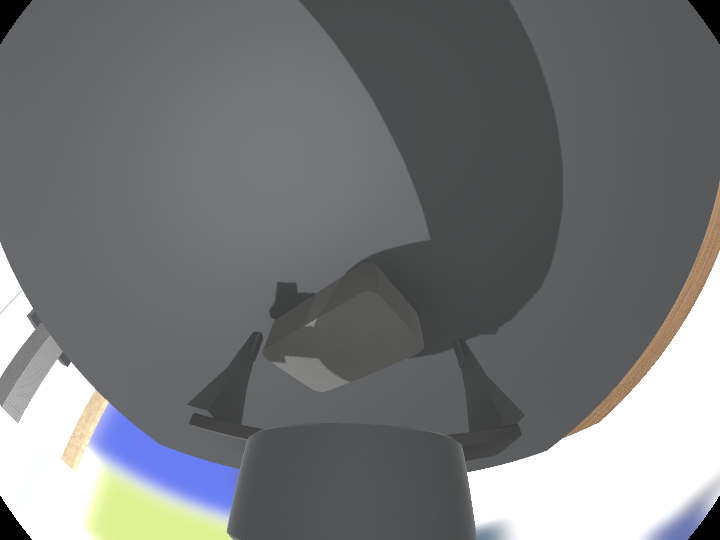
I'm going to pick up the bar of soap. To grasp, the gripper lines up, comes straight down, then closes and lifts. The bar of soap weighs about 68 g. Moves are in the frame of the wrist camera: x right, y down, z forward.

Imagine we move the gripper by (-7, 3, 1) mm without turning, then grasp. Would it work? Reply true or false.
true

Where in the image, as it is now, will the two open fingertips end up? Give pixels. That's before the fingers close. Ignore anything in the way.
(251, 338) and (440, 346)
